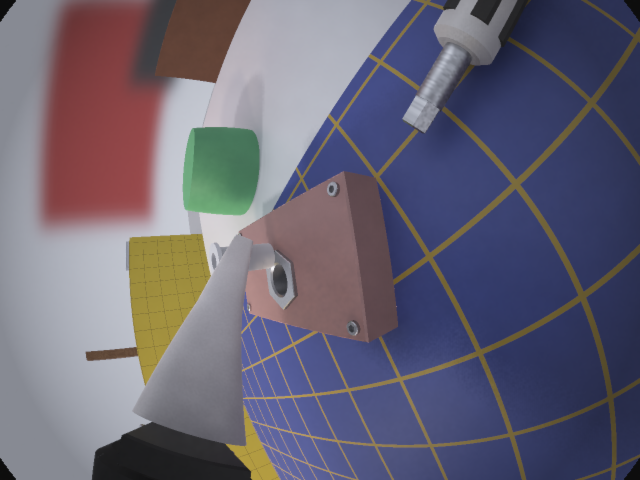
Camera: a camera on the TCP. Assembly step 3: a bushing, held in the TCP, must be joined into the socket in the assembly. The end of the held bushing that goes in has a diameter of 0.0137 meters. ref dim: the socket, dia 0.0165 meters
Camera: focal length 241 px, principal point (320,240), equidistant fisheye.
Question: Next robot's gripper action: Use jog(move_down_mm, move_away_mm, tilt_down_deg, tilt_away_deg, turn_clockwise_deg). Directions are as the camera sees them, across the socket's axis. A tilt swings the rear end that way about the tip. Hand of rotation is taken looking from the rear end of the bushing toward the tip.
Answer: jog(13.6, -6.7, -1, 2, 0)
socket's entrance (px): (278,280)
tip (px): (268,255)
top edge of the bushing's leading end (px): (267,243)
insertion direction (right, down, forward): [0.78, -0.05, 0.62]
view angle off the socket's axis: 63°
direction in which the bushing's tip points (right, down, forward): [0.76, -0.07, 0.65]

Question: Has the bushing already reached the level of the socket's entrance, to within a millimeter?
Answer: yes
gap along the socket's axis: 0.4 mm
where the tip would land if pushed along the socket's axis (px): (269,255)
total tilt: 2°
